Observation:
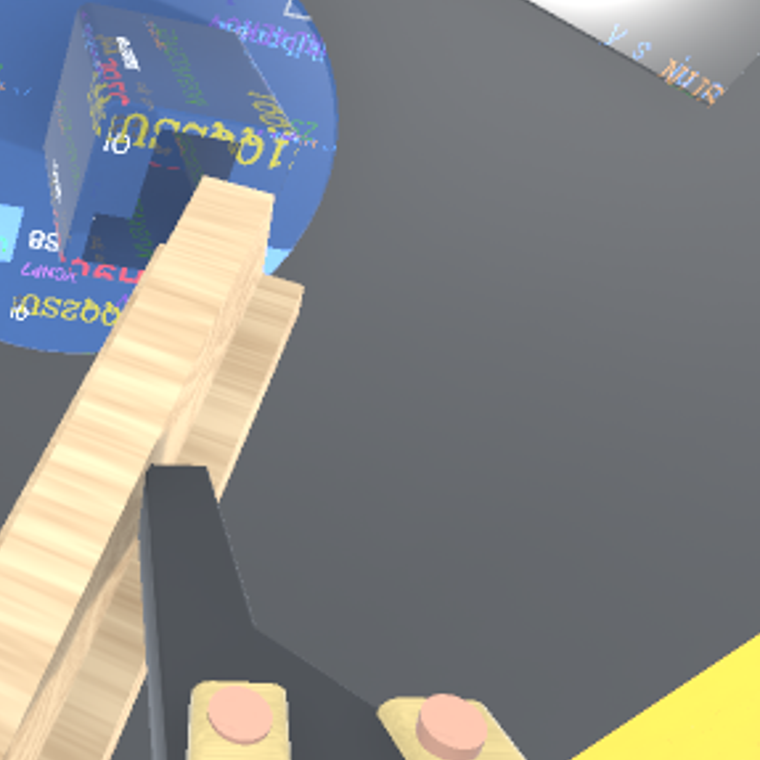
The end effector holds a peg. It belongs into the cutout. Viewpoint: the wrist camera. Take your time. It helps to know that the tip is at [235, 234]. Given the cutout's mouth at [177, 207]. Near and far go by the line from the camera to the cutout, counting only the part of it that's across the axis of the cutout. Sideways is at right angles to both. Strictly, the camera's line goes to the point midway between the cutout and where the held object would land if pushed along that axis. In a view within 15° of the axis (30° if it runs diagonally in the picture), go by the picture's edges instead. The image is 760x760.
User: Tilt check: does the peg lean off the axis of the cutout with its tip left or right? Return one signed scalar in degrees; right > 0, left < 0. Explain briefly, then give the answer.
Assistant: Tip at [235, 234]
50 mm back along its center line: [66, 575]
If it were straight, that would be at [360, 540]
The difference has a component of 297.6 px left
At about 10.72 px/mm, that's 297.6 / 10.72 = 27.8 mm
Its rear end leans asin(27.8 / 50) = 34° that way, so its tip points right
Final answer: 34

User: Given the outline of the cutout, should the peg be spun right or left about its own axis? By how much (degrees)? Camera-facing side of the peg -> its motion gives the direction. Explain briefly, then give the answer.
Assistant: Across its tip, its midline runs from [172, 216] to [302, 254]
Matched to the cutout, that would run from [174, 205] to [298, 264]
So it's rolled about 14° left
Final answer: right, 14°

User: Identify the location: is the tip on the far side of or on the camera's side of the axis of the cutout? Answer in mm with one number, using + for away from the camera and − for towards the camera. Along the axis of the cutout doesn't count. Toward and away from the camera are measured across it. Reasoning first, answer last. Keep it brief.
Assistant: Tip at [235, 234], cutout at [177, 207]
Gap along the axis ≈ 13.7 mm
Pushed straight in, it lands at [214, 182]
Its miss has a component of 10.1 px towards the camera
Scale that way ≈ 6.18 px/mm
Offset = 10.1 / 6.18 = 1.6 mm
Final answer: -1.6

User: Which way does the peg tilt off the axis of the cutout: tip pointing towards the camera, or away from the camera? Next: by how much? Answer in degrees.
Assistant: towards, 4°
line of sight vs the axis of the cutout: 32°
